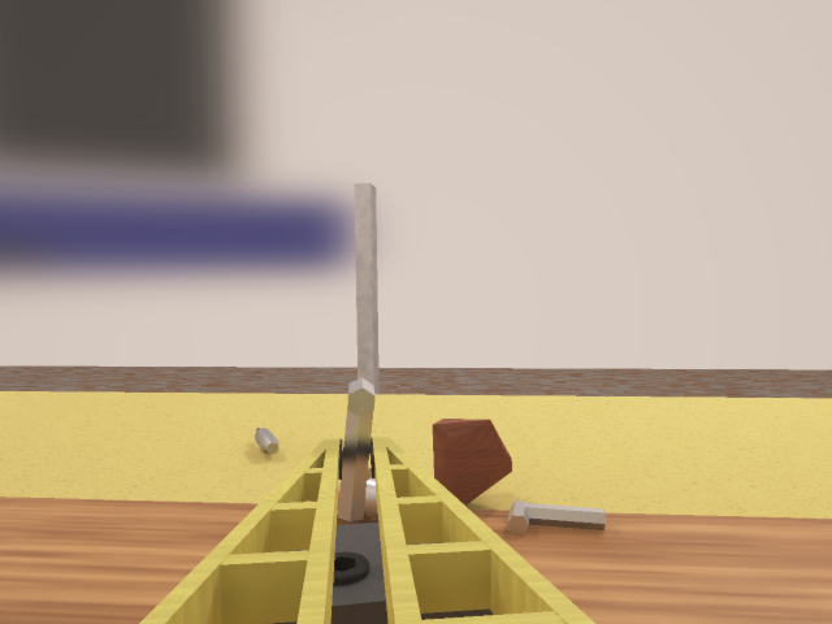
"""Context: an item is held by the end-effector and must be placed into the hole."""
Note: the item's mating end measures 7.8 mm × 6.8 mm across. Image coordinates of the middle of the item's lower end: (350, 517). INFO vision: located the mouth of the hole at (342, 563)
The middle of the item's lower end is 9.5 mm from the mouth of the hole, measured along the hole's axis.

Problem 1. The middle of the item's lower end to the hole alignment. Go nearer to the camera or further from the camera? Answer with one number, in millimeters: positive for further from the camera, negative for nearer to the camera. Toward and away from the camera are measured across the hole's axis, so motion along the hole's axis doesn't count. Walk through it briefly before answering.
Tip at (350, 517), hole at (342, 563)
Gap along the axis ≈ 9.5 mm
Pushed straight in, it lands at (350, 552)
Its miss has a component of 11.1 px further from the camera
Scale that way ≈ 1.78 px/mm
Offset = 11.1 / 1.78 = 6.2 mm
Answer: -6.2
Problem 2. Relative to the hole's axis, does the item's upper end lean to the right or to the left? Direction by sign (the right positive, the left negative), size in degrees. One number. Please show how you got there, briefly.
Tip at (350, 517)
30 mm back along its center line: (360, 404)
If it were straight, that would be at (348, 404)
The difference has a component of 12.6 px to the right
At about 3.87 px/mm, that's 12.6 / 3.87 = 3.3 mm
Its upper end leans asin(3.3 / 30) = 6° that way, so its tip points to the left
Answer: 6
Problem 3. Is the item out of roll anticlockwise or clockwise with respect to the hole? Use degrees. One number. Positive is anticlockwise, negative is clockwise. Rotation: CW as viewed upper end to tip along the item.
-4
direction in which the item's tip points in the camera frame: [-0.10, 0.99, 0.06]
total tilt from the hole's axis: 6°
